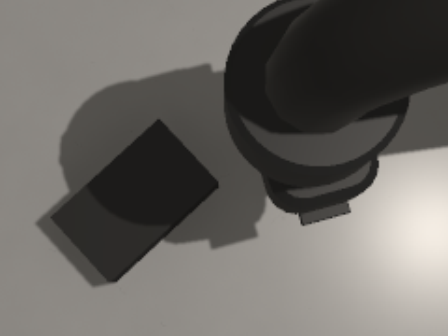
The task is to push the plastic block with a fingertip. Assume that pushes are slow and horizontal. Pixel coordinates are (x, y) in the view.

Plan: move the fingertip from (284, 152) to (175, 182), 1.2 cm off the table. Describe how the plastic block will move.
It slides along with almost no turn.
